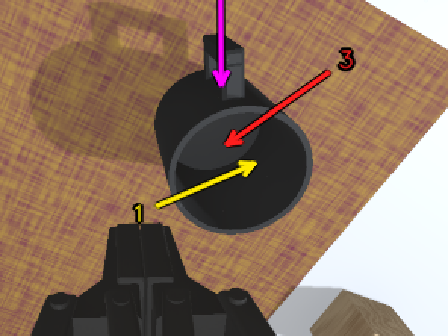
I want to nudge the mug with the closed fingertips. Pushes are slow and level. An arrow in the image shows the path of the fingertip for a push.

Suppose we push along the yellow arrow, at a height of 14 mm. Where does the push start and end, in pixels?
From (157, 205) to (253, 163)

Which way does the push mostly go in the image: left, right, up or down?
right

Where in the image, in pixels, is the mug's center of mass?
(219, 133)

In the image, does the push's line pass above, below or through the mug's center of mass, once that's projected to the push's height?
Below it

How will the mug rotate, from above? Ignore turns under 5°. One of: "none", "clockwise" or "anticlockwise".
anticlockwise
